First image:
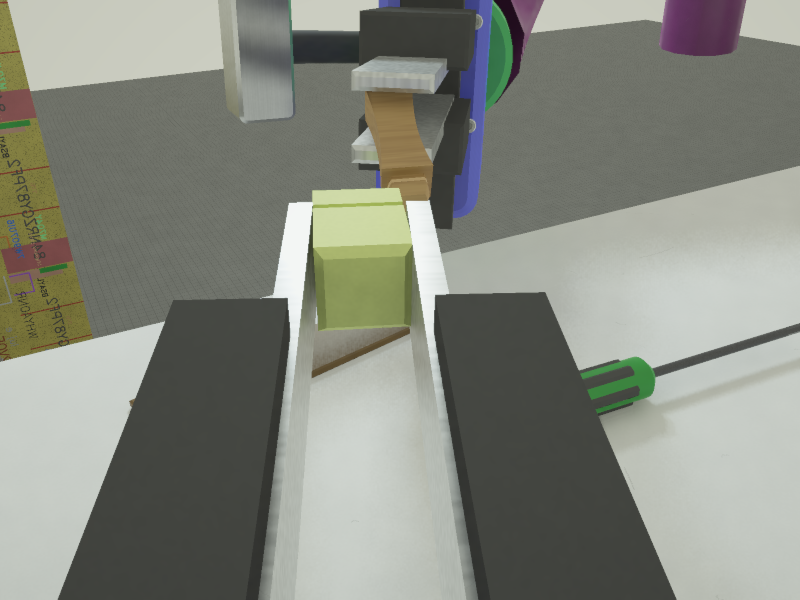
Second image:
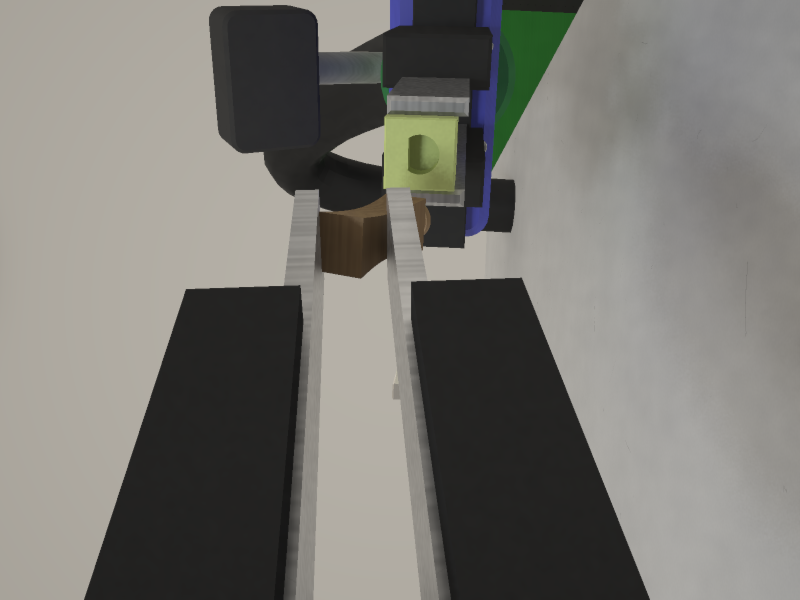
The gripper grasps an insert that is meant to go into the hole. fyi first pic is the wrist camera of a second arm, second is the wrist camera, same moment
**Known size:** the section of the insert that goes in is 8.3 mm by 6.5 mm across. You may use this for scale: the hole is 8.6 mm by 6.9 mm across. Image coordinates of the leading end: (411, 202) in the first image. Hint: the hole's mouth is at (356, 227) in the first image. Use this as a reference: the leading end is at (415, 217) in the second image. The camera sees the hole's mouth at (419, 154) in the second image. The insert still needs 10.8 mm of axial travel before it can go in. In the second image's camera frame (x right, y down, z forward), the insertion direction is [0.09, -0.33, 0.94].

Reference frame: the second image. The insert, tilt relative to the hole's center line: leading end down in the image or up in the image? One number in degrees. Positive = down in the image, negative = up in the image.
4

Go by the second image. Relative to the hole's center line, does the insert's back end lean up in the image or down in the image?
Up

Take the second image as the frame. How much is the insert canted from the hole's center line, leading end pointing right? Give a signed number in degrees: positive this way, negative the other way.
20

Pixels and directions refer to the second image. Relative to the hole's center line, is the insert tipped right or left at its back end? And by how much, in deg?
Left, 20 degrees

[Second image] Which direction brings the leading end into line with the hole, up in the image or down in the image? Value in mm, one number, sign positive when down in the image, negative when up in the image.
-11.5

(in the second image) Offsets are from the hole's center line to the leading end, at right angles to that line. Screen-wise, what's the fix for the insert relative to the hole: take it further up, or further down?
Take it further up on the screen.
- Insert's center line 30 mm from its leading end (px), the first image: (389, 109)
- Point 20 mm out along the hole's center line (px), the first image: (351, 185)
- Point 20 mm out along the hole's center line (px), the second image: (413, 170)
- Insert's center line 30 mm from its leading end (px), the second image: (346, 242)
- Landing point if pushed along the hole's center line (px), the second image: (418, 206)
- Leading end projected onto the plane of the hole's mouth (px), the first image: (417, 225)

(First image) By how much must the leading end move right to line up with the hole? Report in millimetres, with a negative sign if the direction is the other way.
-11.3
